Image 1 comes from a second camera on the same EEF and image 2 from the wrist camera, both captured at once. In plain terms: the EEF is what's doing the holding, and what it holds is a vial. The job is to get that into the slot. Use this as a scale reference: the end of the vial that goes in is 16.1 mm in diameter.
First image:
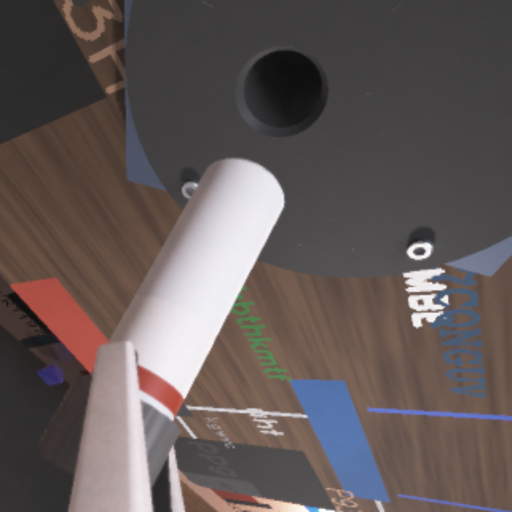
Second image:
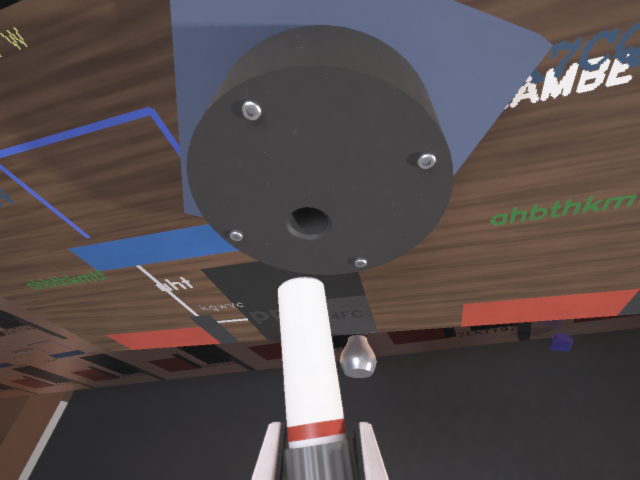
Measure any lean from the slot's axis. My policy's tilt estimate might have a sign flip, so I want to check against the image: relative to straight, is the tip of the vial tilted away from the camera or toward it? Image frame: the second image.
The tip is tilted toward the camera.
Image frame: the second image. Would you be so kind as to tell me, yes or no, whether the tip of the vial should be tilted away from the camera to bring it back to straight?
Yes
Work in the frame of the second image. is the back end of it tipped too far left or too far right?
right
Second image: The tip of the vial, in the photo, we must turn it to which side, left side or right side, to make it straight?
right
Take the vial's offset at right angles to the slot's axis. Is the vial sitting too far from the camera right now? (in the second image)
No
